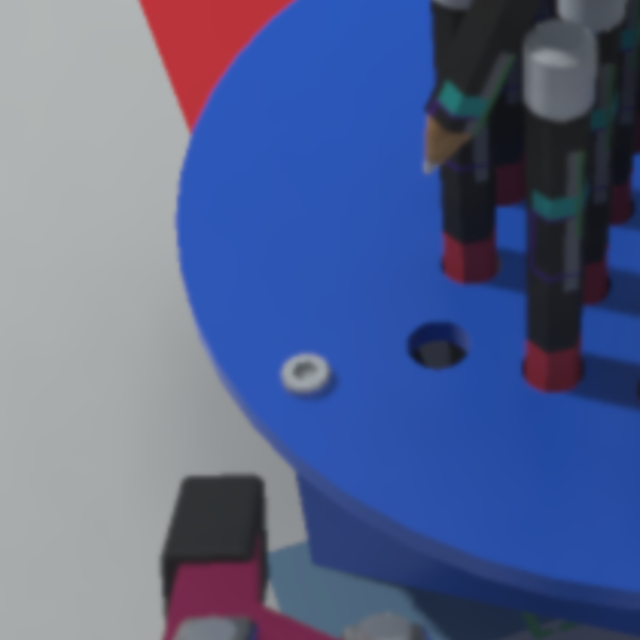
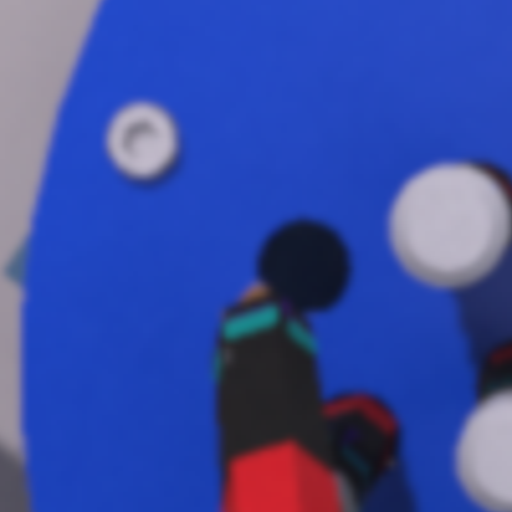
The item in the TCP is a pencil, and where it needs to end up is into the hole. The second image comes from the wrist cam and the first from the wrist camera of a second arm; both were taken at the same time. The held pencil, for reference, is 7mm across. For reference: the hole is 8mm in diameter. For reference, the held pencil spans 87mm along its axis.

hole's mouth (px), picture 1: (438, 344)
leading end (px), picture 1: (427, 172)
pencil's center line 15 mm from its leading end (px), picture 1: (472, 74)
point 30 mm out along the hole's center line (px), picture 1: (427, 164)
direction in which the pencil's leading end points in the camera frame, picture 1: [-0.38, 0.56, 0.74]
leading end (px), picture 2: (256, 288)
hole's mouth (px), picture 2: (303, 268)
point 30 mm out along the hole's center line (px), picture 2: (259, 286)
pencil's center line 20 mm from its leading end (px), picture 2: (268, 405)
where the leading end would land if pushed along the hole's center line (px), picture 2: (299, 270)
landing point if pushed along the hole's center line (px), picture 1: (438, 347)
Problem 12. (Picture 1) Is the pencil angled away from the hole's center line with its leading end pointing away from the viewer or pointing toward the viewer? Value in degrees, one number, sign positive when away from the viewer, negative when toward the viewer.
4
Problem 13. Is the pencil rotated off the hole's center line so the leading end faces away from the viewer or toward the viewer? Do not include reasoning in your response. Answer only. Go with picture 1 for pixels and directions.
away
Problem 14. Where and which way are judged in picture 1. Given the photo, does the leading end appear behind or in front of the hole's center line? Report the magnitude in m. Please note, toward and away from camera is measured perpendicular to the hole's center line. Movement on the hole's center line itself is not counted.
0.0004 m in front
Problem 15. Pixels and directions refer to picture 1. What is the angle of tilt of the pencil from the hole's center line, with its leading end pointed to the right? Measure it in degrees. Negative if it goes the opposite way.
-20
